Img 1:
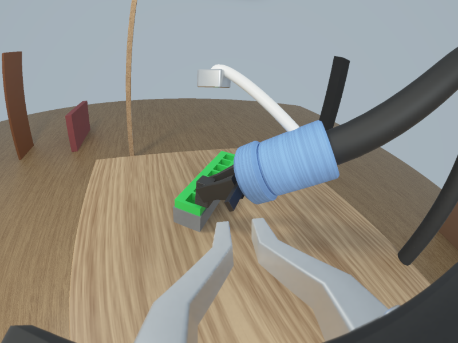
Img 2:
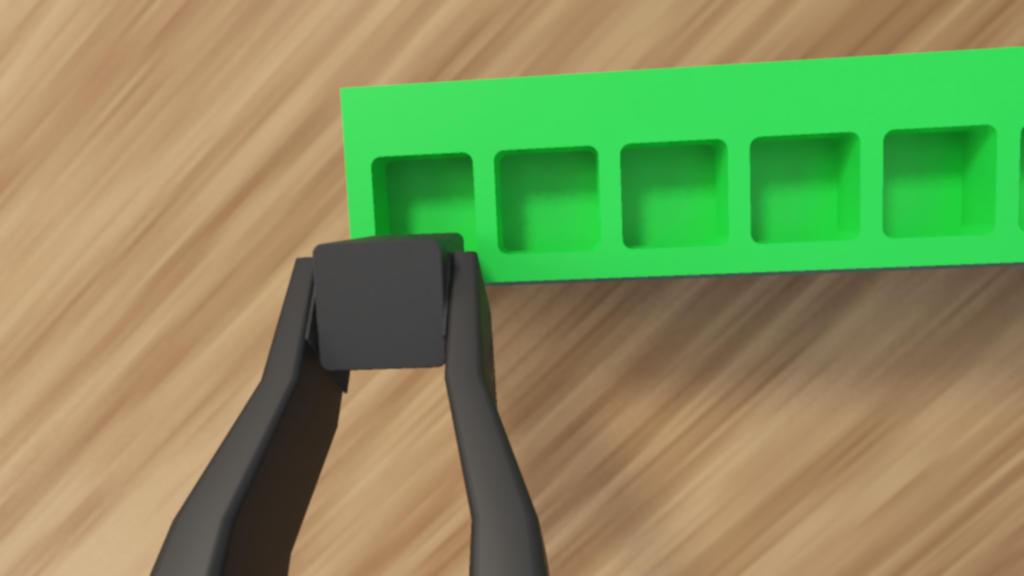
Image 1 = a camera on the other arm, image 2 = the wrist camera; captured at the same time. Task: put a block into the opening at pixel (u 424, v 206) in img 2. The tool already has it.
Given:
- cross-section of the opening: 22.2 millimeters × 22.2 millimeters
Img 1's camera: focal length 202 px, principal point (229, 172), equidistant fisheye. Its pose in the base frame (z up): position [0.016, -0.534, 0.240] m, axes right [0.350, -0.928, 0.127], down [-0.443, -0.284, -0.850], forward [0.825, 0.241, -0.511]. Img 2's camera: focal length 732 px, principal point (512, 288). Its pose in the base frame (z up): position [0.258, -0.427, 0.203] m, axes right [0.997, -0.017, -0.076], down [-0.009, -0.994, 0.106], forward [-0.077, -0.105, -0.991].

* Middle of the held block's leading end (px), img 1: (204, 202)
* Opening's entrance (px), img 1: (194, 198)
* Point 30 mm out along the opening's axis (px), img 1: (195, 182)
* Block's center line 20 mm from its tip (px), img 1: (205, 191)
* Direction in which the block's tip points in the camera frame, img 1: [-0.14, 0.87, 0.47]
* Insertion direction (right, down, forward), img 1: [-0.13, 0.85, 0.51]
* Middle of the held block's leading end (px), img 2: (416, 283)
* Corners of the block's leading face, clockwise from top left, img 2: (365, 235), (463, 231), (468, 329), (371, 333)
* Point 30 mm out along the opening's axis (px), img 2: (390, 205)
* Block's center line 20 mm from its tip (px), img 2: (399, 293)
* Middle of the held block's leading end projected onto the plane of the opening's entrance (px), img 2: (418, 282)
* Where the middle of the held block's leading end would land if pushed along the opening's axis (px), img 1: (204, 203)
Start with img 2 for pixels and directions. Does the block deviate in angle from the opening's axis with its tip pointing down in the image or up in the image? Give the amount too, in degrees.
0 degrees
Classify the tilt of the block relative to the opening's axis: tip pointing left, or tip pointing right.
Left
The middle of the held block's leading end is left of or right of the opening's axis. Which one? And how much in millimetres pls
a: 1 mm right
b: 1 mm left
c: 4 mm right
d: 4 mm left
b
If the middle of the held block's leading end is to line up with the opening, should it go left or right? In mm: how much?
1 mm right
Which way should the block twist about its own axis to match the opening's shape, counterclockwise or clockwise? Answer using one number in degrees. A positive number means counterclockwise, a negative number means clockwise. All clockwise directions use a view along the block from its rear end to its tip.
0
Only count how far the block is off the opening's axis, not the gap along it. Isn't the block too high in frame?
No
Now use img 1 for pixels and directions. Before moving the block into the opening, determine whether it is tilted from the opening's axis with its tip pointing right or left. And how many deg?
1 degree left
